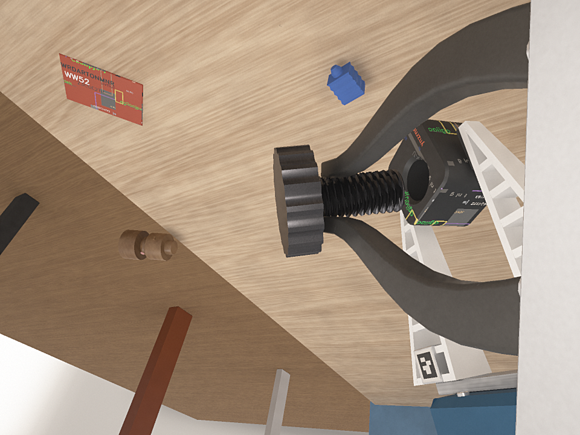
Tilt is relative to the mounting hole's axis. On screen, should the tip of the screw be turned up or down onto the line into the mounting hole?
down

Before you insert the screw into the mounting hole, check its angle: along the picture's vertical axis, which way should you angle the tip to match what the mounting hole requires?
Down

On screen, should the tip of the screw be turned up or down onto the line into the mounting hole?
down

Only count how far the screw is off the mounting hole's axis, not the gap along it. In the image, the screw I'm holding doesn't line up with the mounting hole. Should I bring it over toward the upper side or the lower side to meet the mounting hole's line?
upper

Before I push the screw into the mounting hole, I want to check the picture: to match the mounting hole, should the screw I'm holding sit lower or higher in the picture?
higher

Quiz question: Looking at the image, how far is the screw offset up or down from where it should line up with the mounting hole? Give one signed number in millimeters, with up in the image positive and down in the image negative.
-5.3 mm

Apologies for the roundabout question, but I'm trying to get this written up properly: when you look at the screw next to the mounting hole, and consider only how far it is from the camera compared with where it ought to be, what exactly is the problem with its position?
It's too close to the camera

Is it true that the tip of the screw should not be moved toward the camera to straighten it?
Yes
